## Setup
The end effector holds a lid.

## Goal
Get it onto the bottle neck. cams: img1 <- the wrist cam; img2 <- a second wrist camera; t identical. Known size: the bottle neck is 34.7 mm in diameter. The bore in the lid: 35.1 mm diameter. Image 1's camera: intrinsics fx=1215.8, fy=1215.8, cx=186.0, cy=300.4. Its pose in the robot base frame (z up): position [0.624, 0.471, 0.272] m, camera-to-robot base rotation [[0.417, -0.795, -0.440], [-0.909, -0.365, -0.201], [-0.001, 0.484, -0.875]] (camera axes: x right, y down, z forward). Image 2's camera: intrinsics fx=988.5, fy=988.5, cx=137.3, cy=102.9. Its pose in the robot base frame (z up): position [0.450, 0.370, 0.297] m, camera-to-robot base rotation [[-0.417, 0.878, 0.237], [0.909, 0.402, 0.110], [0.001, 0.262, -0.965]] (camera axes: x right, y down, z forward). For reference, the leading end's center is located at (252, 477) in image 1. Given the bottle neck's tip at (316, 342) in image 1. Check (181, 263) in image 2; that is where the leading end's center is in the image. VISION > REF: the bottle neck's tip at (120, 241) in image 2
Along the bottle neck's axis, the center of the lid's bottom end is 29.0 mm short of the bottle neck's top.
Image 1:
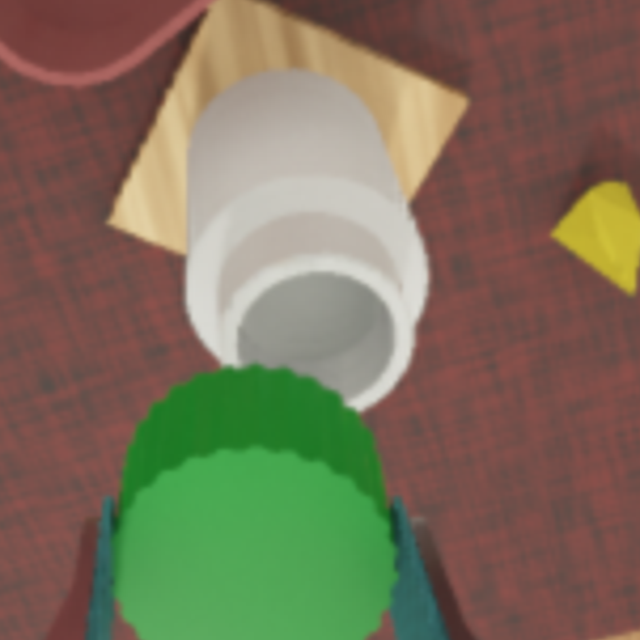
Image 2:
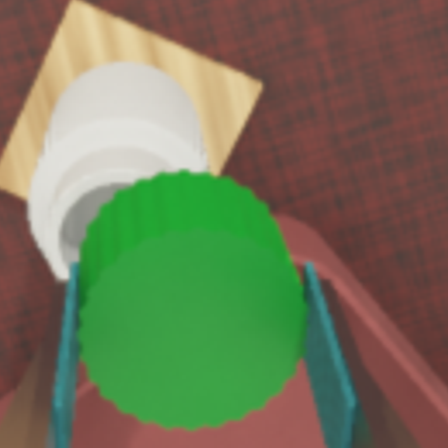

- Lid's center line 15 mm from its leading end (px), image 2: (188, 303)
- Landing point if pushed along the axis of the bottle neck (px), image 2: (175, 209)
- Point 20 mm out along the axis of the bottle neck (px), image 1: (327, 405)
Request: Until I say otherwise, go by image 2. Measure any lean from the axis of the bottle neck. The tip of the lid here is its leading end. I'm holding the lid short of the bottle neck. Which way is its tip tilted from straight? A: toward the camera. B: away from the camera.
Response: A
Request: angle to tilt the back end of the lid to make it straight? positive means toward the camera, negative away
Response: +5°
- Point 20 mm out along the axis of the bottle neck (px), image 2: (119, 279)
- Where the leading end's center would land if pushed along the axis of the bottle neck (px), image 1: (244, 378)
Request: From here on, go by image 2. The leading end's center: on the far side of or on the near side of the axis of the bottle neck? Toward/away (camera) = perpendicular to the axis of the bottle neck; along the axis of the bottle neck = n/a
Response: Near side
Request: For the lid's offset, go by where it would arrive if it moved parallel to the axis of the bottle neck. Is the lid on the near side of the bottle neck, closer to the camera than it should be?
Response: Yes
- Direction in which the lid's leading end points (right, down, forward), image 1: [0.05, -0.41, 0.91]
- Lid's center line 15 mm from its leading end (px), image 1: (252, 532)
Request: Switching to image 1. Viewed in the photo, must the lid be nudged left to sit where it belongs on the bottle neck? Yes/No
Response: No
